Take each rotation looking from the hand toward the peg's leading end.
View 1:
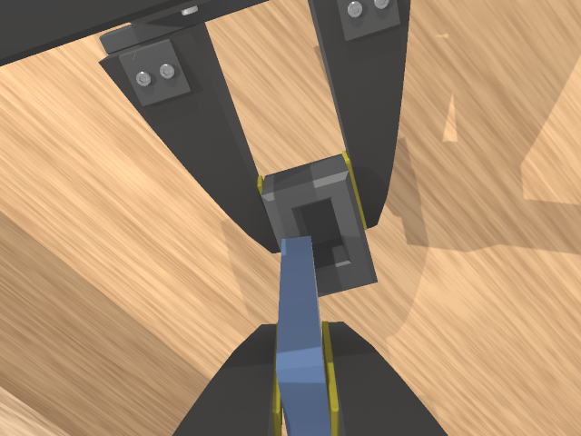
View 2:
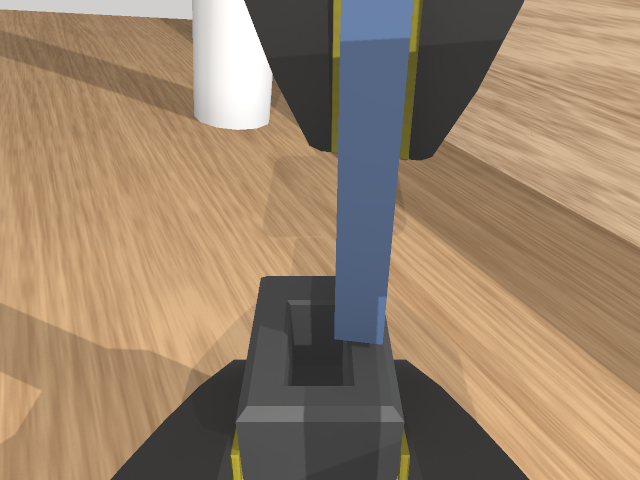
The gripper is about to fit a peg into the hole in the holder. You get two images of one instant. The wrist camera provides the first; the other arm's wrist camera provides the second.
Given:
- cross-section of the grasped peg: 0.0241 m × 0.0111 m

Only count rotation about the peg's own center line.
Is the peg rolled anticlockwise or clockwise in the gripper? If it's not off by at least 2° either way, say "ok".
Anticlockwise

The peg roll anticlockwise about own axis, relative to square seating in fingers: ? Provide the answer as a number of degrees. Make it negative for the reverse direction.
4.9
